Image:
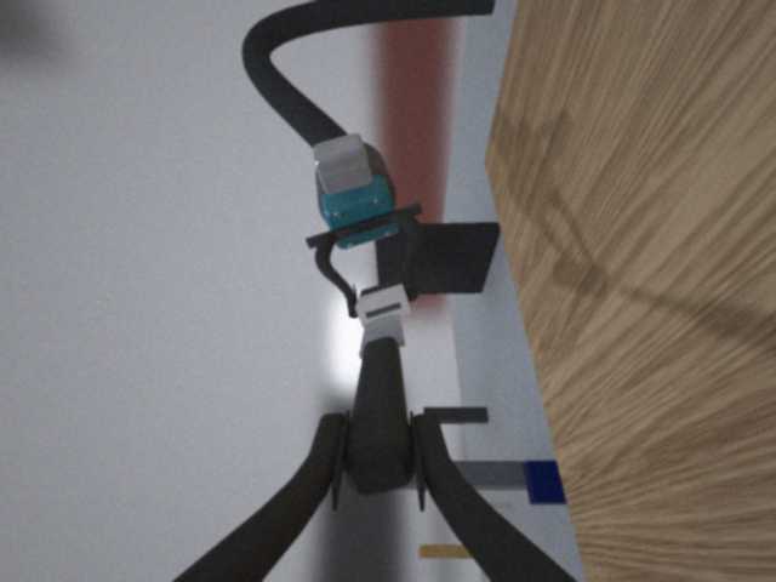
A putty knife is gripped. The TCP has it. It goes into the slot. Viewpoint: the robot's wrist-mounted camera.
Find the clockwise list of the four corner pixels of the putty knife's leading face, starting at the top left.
[375, 318], [389, 314], [389, 316], [376, 320]
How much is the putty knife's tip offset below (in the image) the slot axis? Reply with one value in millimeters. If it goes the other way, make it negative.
0.7
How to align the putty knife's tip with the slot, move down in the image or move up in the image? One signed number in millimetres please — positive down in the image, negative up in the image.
-0.7
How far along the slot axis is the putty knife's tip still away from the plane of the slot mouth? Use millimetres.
Unclear from nearly end-on: about 5 to 30 mm. A look from the side would help.
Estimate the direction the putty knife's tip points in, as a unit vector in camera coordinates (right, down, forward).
[0.00, -0.18, 0.98]
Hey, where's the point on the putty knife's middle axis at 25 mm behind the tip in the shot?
[382, 329]
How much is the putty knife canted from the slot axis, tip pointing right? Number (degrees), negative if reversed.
0
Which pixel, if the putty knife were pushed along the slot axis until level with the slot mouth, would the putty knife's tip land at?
[382, 311]
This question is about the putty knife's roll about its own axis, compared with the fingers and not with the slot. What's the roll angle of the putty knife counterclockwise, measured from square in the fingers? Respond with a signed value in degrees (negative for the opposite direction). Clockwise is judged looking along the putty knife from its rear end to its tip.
18
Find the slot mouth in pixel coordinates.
[383, 310]
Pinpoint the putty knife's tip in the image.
[382, 317]
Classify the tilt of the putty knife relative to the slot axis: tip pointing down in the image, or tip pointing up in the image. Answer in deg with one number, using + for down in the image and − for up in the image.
0
